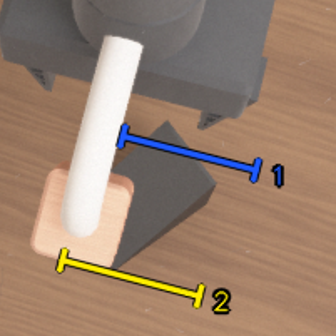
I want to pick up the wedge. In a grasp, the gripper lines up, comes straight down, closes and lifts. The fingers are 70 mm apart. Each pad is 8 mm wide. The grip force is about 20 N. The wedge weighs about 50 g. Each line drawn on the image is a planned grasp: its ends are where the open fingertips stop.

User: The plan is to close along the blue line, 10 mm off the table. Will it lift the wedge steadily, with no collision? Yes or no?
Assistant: No
